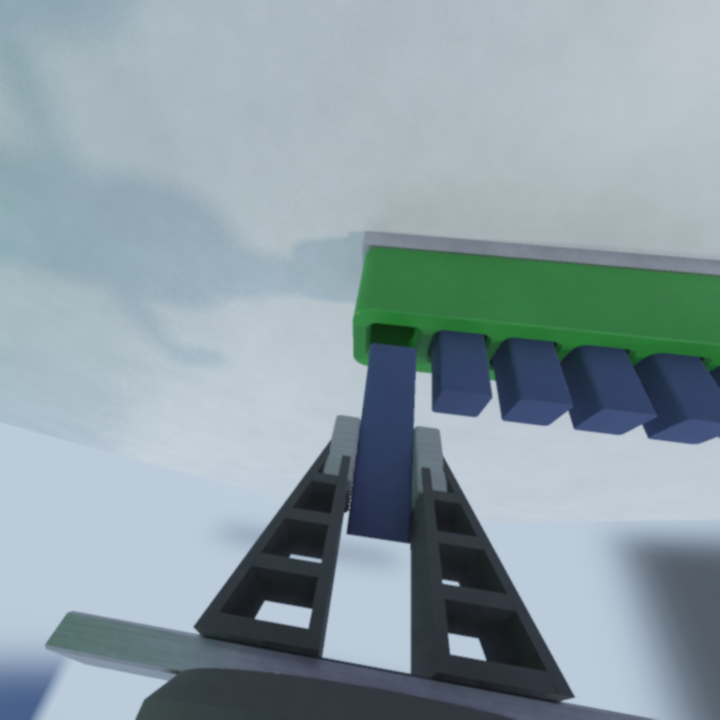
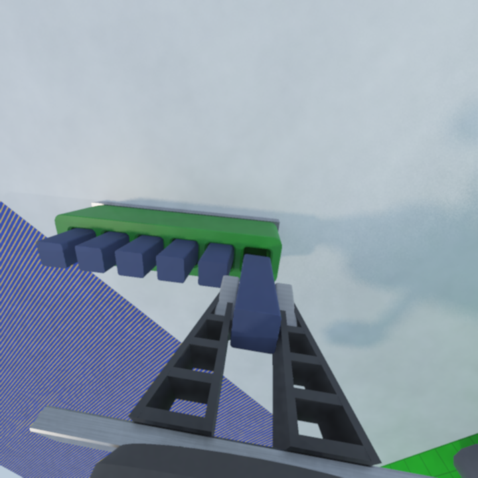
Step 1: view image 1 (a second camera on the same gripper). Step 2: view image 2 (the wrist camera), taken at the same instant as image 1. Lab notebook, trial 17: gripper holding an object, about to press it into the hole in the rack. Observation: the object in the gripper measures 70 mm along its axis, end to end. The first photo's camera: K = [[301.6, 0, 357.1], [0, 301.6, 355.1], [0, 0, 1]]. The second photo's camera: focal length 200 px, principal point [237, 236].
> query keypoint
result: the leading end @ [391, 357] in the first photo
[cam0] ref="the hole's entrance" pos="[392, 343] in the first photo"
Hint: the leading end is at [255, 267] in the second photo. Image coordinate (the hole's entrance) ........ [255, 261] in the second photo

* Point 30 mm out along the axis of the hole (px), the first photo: [387, 400]
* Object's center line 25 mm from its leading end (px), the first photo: [386, 410]
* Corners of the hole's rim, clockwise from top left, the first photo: [369, 324], [420, 329], [412, 359], [368, 354]
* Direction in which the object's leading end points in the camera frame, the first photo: [0.13, -0.85, 0.51]
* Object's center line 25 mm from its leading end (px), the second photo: [255, 283]
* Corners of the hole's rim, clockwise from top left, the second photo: [243, 247], [271, 250], [267, 275], [240, 272]
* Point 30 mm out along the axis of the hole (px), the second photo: [255, 281]
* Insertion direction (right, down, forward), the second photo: [0.10, -0.32, 0.94]
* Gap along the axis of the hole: 8.9 mm
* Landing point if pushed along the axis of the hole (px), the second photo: [255, 262]
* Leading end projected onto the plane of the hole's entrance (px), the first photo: [392, 341]

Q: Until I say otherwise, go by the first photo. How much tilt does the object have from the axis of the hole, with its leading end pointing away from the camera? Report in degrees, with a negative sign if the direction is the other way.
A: -5

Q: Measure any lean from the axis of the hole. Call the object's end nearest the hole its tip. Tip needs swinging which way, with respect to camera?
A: Away from the camera.
